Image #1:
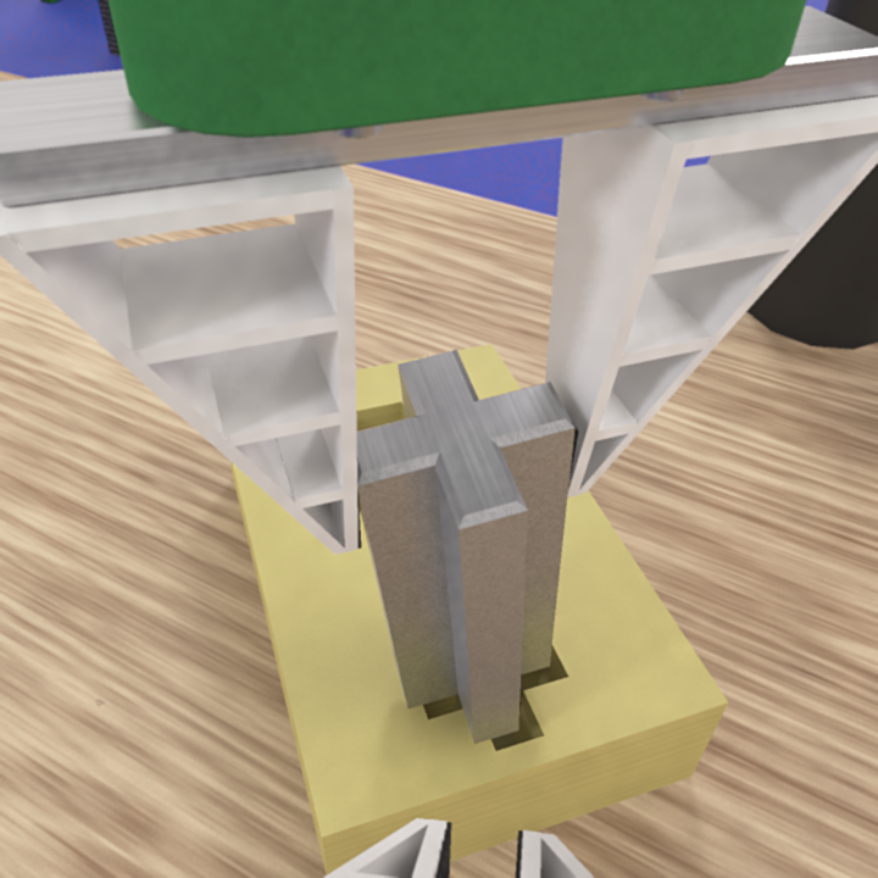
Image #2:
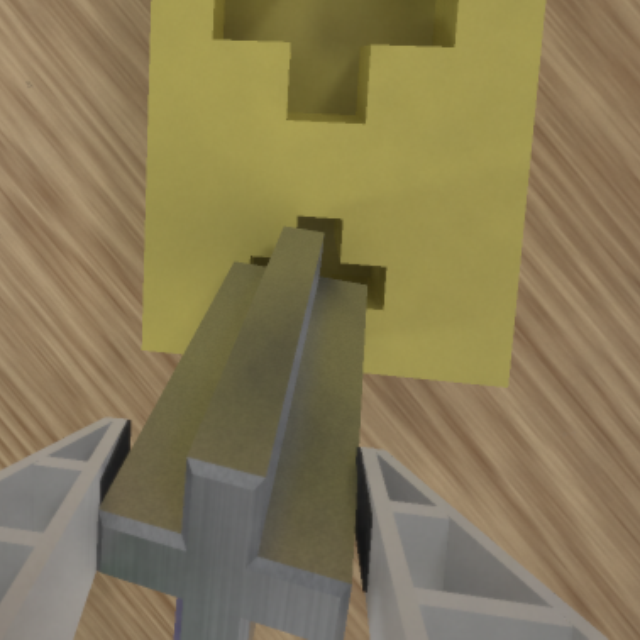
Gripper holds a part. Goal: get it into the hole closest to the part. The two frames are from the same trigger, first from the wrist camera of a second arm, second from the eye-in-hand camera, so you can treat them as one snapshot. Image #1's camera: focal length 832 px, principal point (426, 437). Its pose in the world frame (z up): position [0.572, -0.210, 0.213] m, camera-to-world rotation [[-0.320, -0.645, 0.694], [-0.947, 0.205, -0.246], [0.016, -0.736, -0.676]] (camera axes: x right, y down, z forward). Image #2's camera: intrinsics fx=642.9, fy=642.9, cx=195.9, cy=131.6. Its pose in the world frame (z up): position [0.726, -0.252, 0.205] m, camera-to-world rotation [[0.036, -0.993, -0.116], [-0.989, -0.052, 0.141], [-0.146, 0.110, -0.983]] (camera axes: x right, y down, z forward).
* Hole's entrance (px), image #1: (490, 676)
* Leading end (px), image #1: (473, 669)
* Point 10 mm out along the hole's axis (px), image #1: (493, 652)
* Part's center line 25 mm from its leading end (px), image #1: (469, 619)
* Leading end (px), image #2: (297, 289)
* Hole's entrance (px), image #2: (316, 282)
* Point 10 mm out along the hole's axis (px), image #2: (317, 296)
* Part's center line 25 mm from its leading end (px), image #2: (283, 338)
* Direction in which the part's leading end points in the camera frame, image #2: [0.27, -0.21, 0.94]
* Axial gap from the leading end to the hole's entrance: 5.7 mm
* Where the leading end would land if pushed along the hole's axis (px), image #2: (297, 281)
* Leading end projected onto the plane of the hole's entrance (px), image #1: (471, 682)
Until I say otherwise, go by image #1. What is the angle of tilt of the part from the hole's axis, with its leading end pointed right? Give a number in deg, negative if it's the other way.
+4
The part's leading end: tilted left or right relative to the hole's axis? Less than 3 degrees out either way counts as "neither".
Right
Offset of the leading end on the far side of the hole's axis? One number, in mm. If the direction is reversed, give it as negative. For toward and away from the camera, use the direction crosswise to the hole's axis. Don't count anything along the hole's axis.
-2.3
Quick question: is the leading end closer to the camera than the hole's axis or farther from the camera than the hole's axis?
Closer
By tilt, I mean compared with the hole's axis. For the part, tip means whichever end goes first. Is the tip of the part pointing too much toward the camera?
No
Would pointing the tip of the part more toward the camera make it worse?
No
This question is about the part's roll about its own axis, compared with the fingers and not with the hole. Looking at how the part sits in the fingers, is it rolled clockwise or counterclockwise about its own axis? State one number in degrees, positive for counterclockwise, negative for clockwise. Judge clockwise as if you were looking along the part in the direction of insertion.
-3
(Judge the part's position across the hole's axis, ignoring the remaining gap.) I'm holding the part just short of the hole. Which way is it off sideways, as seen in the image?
Left.
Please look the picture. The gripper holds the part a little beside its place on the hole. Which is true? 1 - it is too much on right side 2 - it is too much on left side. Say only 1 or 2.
2
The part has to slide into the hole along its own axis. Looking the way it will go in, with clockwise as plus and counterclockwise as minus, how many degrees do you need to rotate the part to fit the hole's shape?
-3°
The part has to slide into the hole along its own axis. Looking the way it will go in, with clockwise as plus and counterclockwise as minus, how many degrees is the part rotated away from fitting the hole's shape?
+3°
